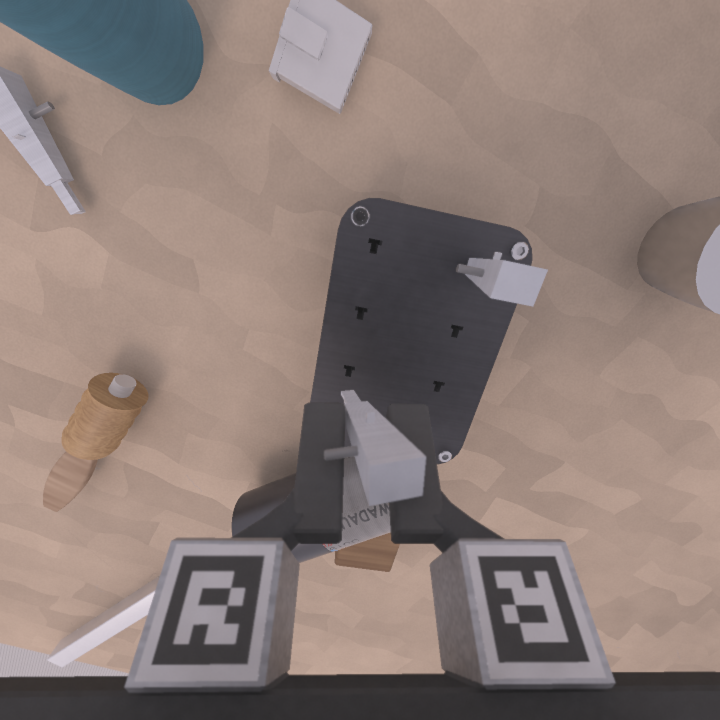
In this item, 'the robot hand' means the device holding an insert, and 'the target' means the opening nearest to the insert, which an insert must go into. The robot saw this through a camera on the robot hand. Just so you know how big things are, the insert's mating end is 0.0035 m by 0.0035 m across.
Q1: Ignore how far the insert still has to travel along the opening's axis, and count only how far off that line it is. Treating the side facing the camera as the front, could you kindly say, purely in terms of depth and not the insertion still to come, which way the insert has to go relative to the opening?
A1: Toward the back
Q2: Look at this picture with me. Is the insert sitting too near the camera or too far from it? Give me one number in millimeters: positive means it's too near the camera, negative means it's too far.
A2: +1.8 mm
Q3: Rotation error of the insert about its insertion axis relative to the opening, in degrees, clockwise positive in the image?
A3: -10
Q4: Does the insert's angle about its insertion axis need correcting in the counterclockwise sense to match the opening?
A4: No.
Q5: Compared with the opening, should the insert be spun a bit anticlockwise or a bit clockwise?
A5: clockwise
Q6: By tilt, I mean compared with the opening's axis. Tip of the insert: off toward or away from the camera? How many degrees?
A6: Away, 5°
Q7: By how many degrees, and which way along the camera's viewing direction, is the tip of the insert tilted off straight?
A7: 5° away from the camera
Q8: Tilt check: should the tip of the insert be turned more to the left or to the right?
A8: right
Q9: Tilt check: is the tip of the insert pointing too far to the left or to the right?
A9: left
